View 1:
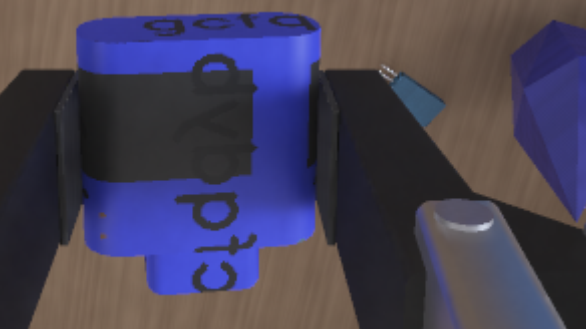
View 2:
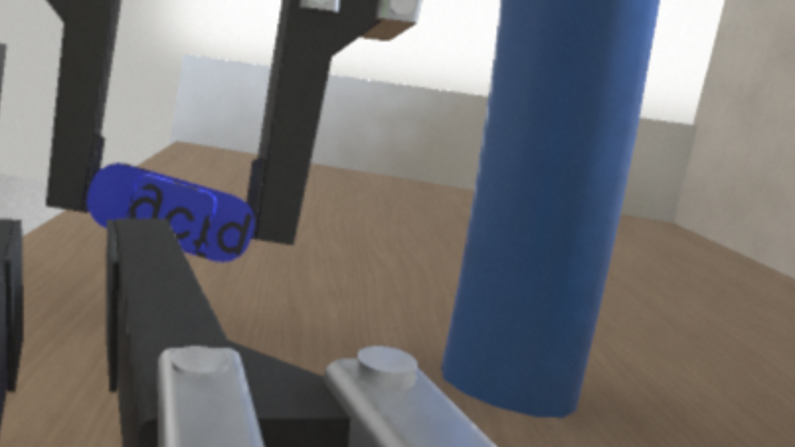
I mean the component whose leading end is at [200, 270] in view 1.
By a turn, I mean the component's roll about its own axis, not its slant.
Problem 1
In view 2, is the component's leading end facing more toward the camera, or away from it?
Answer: toward

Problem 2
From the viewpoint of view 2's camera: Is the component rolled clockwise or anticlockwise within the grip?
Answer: clockwise

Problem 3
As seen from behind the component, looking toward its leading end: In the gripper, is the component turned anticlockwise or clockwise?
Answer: anticlockwise
